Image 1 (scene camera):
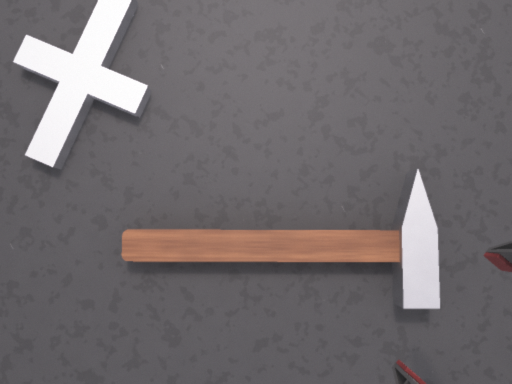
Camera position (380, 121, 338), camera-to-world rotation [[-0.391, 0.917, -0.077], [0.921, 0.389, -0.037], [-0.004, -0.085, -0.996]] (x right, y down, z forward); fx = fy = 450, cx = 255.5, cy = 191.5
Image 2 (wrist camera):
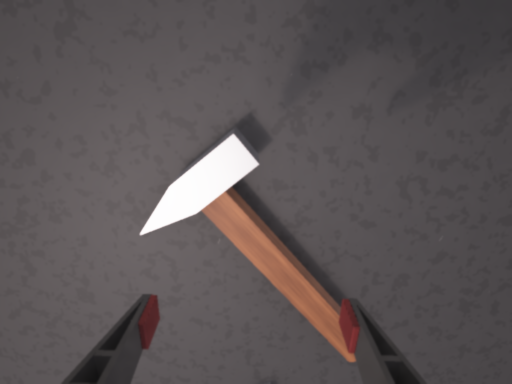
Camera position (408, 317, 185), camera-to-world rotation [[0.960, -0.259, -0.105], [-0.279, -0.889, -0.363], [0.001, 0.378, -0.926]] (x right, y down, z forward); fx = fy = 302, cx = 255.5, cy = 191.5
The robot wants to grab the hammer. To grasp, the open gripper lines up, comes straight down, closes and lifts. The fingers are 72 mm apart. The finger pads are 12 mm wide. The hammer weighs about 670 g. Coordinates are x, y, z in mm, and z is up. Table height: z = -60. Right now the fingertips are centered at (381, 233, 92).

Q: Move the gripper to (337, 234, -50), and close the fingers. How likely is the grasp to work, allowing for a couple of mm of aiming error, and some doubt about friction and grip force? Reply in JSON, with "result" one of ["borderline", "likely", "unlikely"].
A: {"result": "borderline"}

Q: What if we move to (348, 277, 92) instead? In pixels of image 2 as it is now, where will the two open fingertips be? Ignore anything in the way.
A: (23, 233) and (227, 237)

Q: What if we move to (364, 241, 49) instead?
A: (146, 242) and (284, 245)
